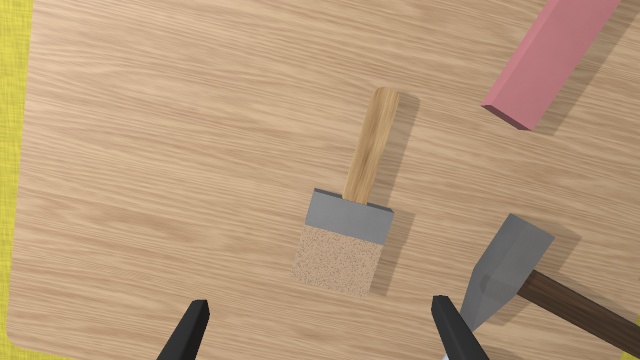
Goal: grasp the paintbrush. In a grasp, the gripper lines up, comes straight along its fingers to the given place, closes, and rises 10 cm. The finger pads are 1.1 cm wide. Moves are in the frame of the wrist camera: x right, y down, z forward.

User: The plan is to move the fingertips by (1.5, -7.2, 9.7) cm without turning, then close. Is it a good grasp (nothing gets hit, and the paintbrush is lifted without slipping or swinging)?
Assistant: No.

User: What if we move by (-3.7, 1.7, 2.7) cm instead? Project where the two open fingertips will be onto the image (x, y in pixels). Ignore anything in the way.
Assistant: (150, 322) and (339, 319)

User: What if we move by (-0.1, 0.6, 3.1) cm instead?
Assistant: (227, 296) and (411, 292)

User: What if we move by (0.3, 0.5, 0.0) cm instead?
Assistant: (216, 319) and (439, 314)

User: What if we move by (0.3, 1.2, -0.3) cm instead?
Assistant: (213, 339) and (441, 334)
